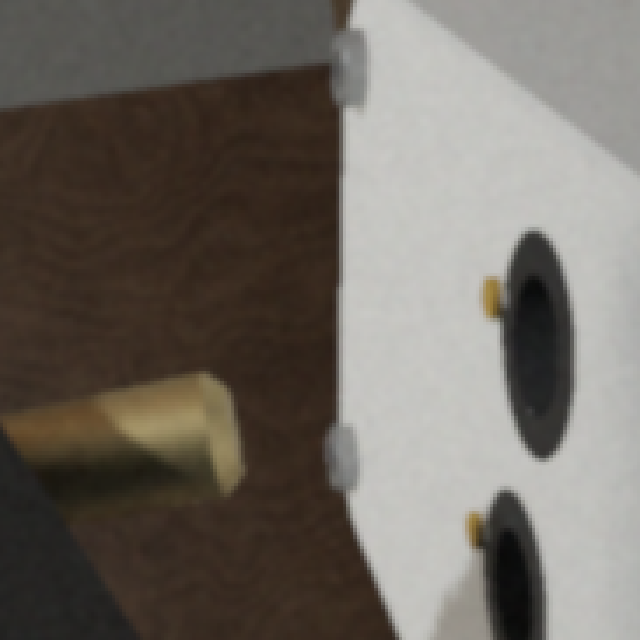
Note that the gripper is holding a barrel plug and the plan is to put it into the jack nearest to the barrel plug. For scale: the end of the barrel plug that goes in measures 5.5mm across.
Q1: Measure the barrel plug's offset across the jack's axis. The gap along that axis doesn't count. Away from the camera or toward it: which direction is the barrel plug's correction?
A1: Away from the camera.

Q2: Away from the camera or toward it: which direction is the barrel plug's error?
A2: Toward the camera.

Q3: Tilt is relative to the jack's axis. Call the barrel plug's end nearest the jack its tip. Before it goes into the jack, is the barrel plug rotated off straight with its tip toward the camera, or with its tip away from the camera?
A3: It's rotated with its tip toward the camera.

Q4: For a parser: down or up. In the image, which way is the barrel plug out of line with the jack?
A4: down

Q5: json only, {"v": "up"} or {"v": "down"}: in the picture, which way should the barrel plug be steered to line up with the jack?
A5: {"v": "up"}

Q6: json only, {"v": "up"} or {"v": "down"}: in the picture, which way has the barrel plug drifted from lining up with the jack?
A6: {"v": "down"}

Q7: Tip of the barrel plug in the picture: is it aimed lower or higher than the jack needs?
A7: higher

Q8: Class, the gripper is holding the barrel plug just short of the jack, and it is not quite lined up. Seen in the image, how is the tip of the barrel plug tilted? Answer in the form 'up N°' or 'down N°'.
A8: up 6°

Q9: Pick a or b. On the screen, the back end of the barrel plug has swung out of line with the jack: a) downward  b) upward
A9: a
